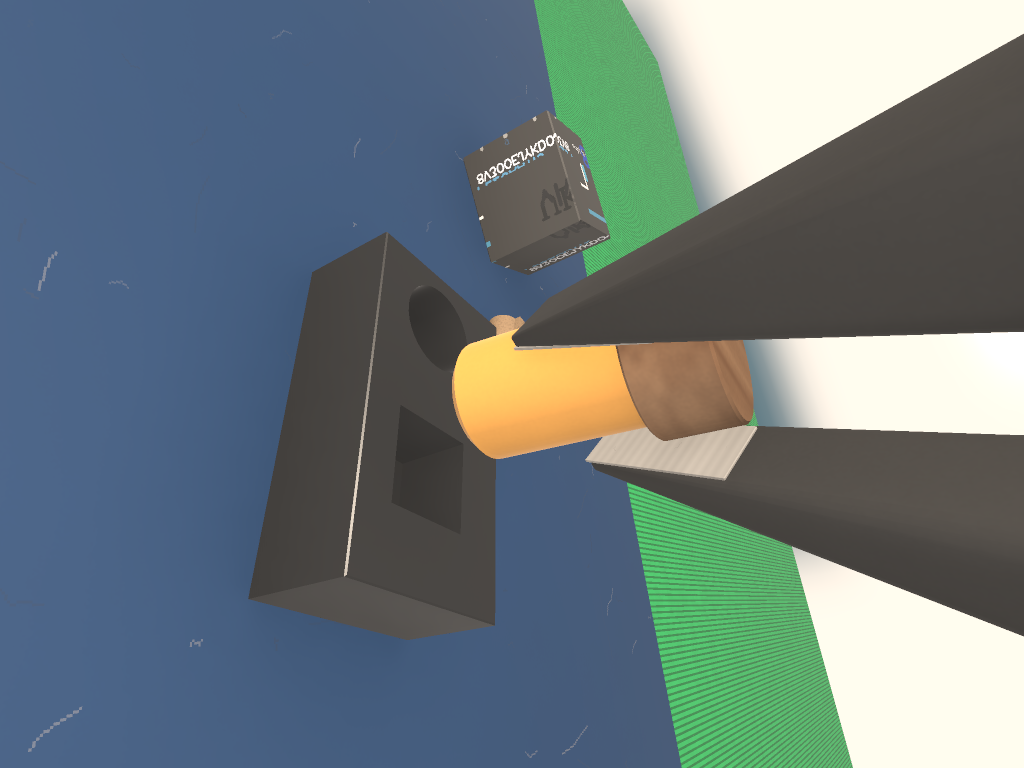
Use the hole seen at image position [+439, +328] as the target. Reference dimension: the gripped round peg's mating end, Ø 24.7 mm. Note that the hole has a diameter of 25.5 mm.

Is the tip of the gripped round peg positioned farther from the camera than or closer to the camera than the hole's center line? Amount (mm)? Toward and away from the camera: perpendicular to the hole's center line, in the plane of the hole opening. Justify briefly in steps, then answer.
Tip at (480, 402), hole at (439, 328)
Gap along the axis ≈ 26.3 mm
Pushed straight in, it lands at (386, 436)
Its miss has a component of 88.4 px closer to the camera
Scale that way ≈ 2.3 px/mm
Offset = 88.4 / 2.3 = 38.4 mm
=> closer, 38.4 mm
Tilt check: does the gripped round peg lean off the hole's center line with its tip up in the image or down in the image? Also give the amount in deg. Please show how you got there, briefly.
Tip at (480, 402)
30 mm back along its center line: (613, 367)
If it were straight, that would be at (609, 356)
The difference has a component of 11.2 px down in the image
At about 5.28 px/mm, that's 11.2 / 5.28 = 2.1 mm
Its tail end leans asin(2.1 / 30) = 4° that way, so its tip points up in the image
=> up, 4°
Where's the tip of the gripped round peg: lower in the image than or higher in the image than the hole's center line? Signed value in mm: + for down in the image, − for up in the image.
20.0
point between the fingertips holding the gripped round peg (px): (569, 386)
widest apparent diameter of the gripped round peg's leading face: 98 px
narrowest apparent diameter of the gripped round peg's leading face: 50 px
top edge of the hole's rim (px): (421, 285)
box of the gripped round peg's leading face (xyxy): [451, 355, 506, 451]
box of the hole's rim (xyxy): [408, 285, 466, 372]
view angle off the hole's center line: 58°
